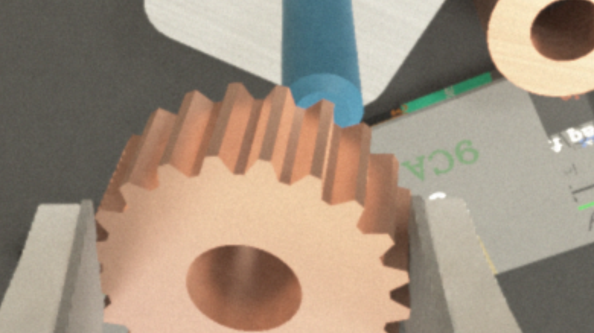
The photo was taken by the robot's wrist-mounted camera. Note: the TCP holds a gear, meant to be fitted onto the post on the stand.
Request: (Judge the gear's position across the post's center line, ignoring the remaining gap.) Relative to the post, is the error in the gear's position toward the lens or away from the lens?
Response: Toward the lens

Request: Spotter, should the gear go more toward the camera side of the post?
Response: No

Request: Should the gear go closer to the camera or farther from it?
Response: Farther

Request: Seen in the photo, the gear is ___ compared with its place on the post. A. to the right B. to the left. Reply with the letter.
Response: B

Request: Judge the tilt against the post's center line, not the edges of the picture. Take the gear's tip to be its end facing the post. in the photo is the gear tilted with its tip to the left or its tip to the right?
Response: right
